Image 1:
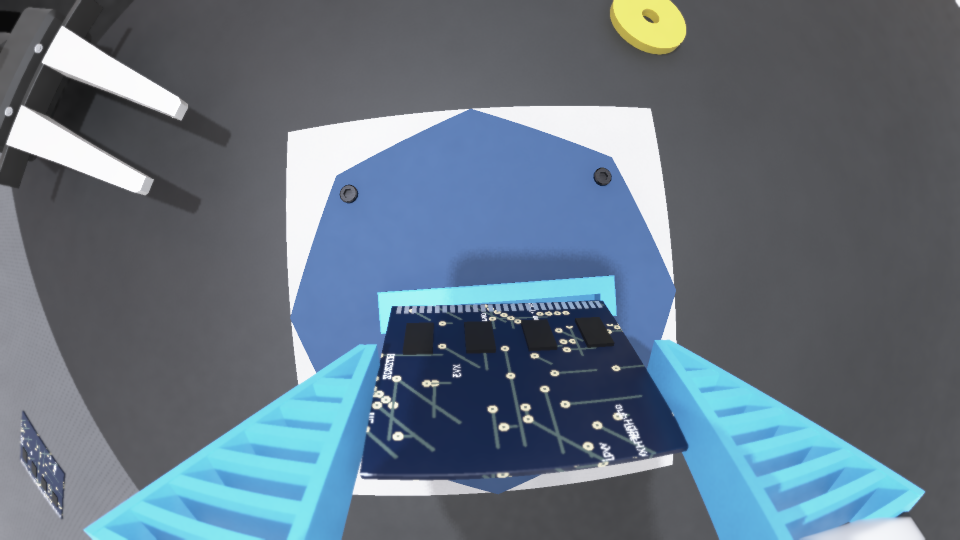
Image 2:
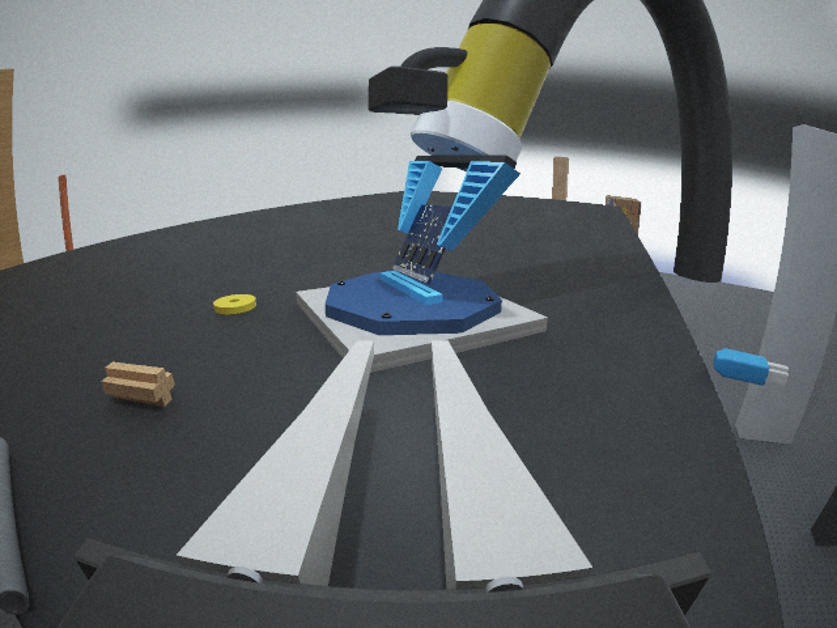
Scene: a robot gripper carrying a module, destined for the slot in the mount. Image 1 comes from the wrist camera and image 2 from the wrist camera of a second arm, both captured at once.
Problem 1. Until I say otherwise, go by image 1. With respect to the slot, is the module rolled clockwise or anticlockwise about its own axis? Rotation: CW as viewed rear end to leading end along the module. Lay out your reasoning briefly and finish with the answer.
Across its leading end, its midline runs from [395, 308] to [599, 302]
Matched to the slot, that would run from [396, 314] to [600, 296]
So it's rolled about 4° clockwise
So: clockwise
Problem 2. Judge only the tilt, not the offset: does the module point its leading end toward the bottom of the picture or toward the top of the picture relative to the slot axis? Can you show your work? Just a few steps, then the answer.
Leading end at [500, 305]
50 mm back along its center line: [534, 456]
If it were straight, that would be at [523, 324]
The difference has a component of 143.2 px toward the bottom of the picture
At about 6.09 px/mm, that's 143.2 / 6.09 = 23.5 mm
Its rear end leans asin(23.5 / 50) = 28° that way, so its leading end points toward the top of the picture
So: up
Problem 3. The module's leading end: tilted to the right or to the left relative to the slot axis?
left
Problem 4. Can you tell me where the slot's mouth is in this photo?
[499, 305]
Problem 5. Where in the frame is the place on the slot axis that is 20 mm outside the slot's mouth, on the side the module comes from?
[505, 309]
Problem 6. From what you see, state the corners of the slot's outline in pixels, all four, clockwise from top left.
[396, 308], [598, 293], [599, 300], [397, 315]
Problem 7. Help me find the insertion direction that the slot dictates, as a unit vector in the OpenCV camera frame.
[-0.01, 0.01, 1.00]
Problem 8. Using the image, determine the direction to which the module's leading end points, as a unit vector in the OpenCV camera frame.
[-0.07, -0.46, 0.89]
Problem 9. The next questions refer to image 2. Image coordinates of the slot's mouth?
[408, 282]
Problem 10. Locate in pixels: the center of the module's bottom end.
[408, 276]
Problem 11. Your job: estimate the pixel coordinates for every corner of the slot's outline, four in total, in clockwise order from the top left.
[389, 273], [392, 272], [431, 292], [428, 293]
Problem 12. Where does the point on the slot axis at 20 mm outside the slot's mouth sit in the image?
[408, 253]
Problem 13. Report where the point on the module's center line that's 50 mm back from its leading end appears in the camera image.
[438, 210]
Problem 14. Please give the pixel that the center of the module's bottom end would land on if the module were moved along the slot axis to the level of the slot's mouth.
[408, 282]
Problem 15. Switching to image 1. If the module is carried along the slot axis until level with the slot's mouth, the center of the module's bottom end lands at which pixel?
[499, 305]
